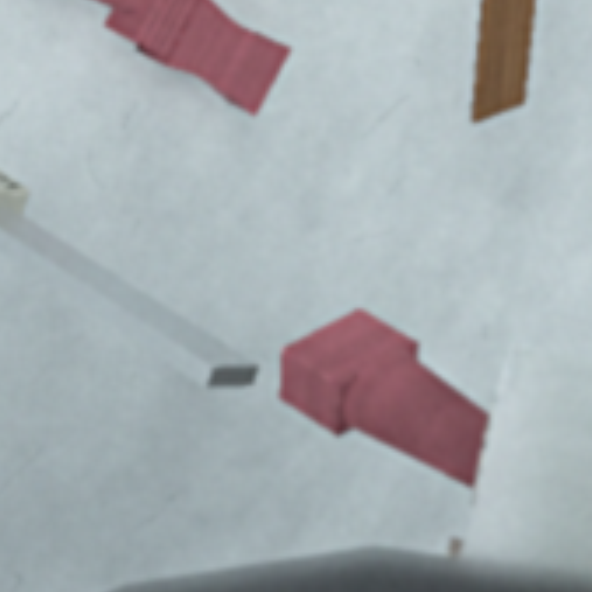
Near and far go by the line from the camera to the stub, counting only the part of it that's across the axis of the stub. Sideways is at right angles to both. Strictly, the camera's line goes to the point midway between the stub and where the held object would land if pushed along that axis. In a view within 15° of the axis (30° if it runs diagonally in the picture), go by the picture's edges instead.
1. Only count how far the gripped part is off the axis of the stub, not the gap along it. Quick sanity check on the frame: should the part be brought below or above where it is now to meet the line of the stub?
Below

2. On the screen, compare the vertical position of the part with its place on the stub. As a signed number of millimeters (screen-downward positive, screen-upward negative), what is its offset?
-7.2 mm

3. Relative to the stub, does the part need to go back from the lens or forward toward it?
Back from the lens, 9.5 mm.

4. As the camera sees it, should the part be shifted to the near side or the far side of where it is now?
the far side

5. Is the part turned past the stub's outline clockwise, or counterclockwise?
counterclockwise

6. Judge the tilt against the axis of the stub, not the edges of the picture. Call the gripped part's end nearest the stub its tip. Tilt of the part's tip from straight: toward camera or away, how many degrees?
Toward, 3°

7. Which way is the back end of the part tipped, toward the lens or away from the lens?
Away from the lens

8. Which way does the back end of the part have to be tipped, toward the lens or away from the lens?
Toward the lens

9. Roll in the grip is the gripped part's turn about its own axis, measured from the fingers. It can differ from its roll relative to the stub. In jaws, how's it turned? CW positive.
-23°
